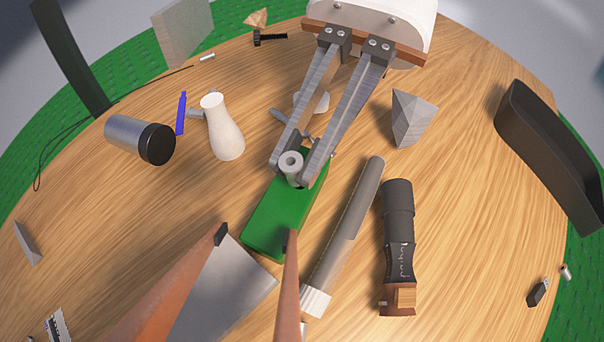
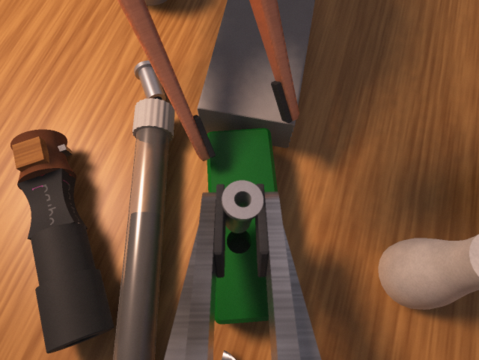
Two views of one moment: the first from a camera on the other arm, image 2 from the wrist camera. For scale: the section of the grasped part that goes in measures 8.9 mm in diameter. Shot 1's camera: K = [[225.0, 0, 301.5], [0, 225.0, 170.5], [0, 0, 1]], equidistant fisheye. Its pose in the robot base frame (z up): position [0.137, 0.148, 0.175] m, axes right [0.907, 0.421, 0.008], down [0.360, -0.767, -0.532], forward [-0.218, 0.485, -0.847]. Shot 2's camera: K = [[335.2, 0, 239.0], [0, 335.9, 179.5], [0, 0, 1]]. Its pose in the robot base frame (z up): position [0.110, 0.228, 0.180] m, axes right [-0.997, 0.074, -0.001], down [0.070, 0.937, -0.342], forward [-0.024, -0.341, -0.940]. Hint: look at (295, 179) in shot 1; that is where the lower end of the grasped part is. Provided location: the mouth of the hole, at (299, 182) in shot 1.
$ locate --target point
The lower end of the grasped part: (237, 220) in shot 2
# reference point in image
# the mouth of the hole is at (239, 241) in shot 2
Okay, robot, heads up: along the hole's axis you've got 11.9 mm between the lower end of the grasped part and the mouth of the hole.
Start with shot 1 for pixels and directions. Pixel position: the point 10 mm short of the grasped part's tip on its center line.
(293, 170)
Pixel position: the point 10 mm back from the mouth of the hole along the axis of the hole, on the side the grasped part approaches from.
(299, 174)
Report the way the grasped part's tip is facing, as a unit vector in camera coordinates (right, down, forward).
[0.11, 0.49, 0.86]
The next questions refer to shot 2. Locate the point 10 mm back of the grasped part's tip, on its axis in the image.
(240, 209)
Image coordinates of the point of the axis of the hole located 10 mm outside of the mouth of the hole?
(238, 235)
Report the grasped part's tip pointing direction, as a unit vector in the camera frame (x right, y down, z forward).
[-0.08, 0.43, 0.90]
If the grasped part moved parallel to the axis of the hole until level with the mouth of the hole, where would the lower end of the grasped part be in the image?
(237, 227)
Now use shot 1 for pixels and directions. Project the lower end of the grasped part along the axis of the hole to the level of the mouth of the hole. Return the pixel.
(296, 189)
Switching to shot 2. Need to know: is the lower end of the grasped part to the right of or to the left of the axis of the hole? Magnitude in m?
left, 0.0004 m
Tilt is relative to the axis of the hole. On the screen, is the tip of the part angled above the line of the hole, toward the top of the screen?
No
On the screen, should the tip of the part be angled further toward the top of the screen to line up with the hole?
Yes
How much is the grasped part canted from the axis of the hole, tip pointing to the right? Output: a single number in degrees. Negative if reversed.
-4.8
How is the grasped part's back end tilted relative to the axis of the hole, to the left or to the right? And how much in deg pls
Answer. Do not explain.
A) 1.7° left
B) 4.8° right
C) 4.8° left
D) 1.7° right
B
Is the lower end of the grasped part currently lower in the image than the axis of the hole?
no
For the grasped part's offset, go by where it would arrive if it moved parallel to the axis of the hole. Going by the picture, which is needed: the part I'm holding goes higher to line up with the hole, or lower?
lower
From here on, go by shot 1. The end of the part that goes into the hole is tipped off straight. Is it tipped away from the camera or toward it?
away
